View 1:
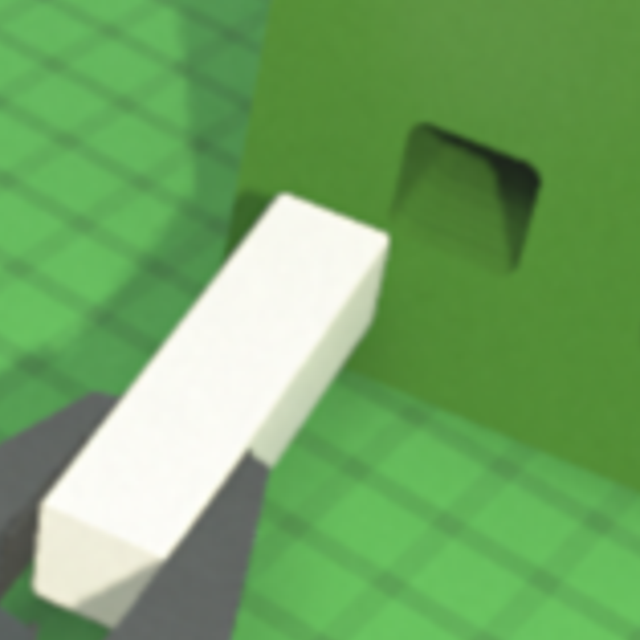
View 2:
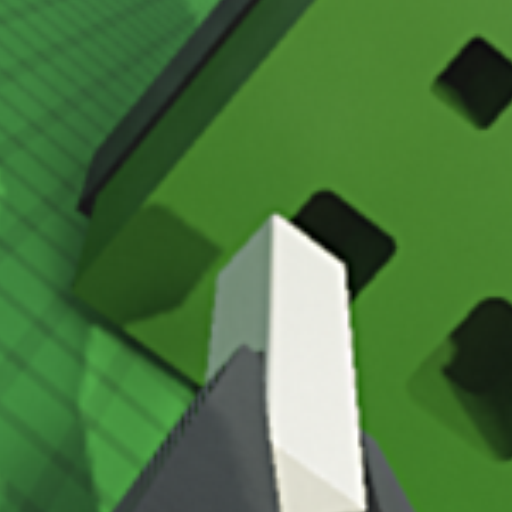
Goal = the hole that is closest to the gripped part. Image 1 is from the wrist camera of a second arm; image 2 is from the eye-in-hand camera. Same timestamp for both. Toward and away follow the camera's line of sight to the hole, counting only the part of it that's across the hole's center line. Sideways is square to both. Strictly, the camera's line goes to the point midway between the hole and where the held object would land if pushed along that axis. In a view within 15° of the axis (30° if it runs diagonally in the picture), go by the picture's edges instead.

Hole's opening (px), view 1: (463, 199)
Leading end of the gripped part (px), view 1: (325, 259)
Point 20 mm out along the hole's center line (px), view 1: (408, 276)
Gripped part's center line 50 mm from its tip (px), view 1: (148, 504)
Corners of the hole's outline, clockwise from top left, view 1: (412, 116), (546, 168), (514, 281), (385, 229)
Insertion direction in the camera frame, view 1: [0.43, -0.50, 0.75]
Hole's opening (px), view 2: (329, 252)
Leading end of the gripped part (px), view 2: (280, 272)
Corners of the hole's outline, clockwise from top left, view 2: (322, 182), (403, 245), (335, 320), (254, 259)
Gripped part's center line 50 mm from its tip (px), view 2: (278, 454)
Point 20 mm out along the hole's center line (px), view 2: (337, 301)
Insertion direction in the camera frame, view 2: [0.00, -0.25, 0.97]
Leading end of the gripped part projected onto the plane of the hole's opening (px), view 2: (276, 223)
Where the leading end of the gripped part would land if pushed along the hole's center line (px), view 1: (386, 180)
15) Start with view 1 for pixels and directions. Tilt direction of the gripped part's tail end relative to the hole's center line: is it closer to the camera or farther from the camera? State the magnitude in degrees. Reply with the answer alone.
Farther, 3 degrees
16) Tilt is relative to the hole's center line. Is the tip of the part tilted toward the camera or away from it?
toward
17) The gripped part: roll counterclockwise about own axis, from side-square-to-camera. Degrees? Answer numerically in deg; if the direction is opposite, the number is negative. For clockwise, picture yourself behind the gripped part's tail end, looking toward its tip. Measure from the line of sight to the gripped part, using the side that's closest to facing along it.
+18
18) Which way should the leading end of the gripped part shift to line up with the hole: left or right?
Right
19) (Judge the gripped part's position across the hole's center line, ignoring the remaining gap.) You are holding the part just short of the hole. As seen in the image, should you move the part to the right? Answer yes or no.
Yes
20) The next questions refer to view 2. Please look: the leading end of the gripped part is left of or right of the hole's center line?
Left
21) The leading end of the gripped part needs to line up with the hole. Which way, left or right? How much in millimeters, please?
Right, 8.8 mm
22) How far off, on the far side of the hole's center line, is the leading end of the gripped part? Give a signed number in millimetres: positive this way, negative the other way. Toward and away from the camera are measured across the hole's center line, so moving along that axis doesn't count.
-6.8
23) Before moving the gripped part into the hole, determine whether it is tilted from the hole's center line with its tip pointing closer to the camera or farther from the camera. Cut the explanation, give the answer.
Closer
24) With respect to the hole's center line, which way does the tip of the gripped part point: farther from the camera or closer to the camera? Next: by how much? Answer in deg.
Closer, 3 degrees
